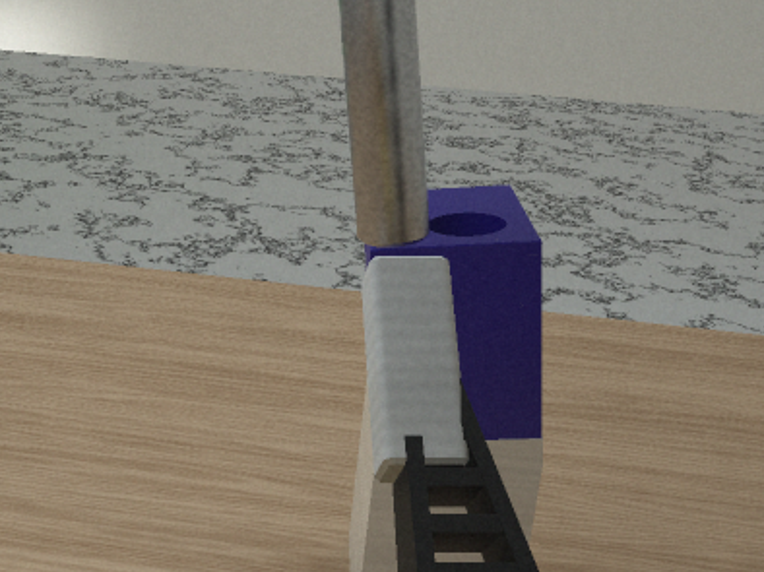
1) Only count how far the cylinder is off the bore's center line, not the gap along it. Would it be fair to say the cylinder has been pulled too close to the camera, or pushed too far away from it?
pulled
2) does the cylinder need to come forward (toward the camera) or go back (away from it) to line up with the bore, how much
back, 23.4 mm
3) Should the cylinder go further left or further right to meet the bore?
right
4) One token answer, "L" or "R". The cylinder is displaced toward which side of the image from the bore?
L
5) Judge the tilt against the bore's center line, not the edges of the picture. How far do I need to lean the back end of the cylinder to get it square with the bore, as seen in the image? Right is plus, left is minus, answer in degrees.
2°
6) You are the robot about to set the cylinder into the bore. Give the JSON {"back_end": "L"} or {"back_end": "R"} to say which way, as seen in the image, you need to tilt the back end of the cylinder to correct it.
{"back_end": "R"}
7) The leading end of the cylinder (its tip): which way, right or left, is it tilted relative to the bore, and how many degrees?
Right, 2°
